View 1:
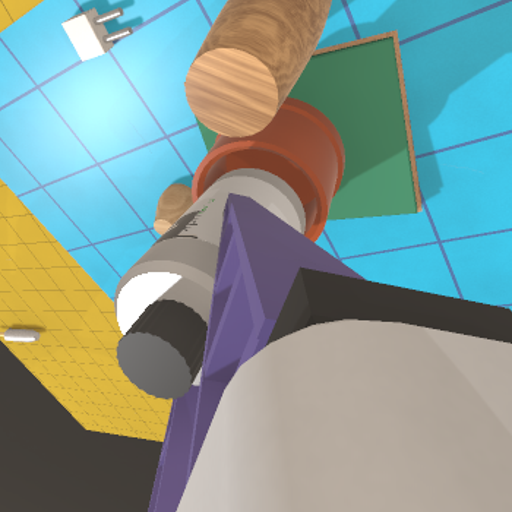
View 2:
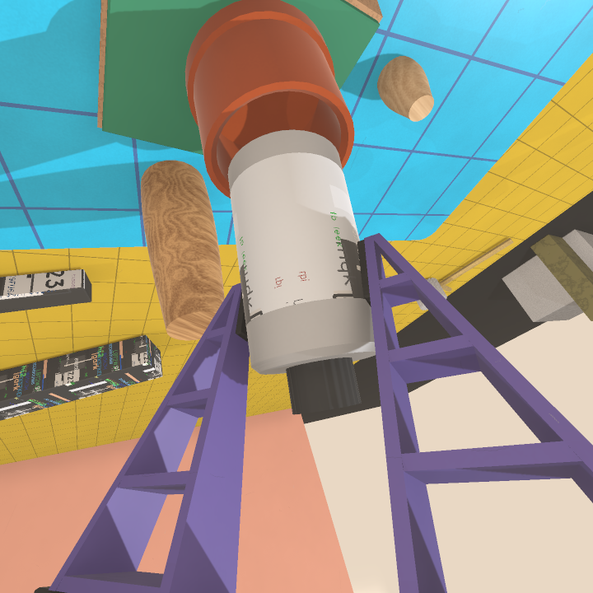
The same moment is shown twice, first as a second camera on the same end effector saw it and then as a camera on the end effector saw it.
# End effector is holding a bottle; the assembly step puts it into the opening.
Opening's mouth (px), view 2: [281, 157]
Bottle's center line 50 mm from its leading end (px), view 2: [309, 310]
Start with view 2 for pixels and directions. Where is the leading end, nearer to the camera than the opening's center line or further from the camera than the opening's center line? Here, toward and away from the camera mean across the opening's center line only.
Nearer
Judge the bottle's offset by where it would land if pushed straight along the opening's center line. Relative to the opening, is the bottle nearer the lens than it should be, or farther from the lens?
Nearer
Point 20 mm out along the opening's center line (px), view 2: [295, 201]
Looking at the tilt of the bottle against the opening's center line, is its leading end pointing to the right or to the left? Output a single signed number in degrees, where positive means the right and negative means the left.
5.5
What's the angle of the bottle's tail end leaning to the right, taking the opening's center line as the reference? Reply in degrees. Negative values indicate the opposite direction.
-5.5
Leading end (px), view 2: [283, 168]
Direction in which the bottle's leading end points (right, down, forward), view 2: [-0.16, -0.94, 0.29]
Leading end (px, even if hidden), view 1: [255, 214]
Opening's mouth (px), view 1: [256, 204]
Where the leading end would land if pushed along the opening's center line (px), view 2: [279, 155]
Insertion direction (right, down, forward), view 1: [0.33, -0.53, 0.79]
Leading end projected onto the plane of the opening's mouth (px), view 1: [259, 205]
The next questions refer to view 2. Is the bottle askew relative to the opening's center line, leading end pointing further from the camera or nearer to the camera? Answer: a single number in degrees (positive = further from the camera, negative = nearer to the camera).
-6.0
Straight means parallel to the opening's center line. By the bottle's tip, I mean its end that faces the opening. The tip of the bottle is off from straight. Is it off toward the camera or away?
toward
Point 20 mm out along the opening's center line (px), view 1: [241, 235]
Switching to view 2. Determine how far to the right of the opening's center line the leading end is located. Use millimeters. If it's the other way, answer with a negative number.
-0.5
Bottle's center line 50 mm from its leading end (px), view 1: [201, 294]
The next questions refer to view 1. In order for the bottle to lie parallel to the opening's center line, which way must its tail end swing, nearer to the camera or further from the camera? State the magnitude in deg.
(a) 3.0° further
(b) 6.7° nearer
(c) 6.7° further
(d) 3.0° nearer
c
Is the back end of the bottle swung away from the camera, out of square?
No
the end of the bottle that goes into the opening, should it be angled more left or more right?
left
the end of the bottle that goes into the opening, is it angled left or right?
right
